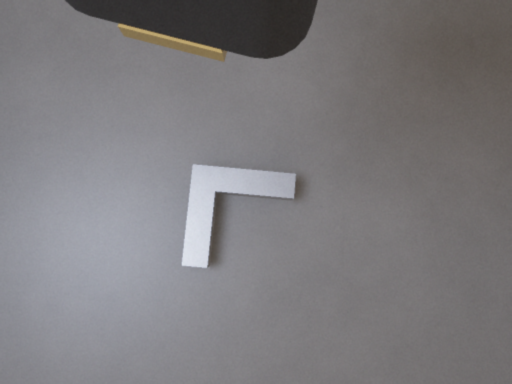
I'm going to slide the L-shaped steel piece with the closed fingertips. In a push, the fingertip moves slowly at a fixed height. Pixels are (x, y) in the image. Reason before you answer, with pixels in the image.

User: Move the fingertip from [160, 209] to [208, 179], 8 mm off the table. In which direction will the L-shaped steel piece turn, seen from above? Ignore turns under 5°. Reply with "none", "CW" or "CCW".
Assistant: Center of mass: [225, 202]
Looking along the push, its line passes 20 mm left of the center of mass.
Pushing on the left turns it clockwise.
Answer: CW
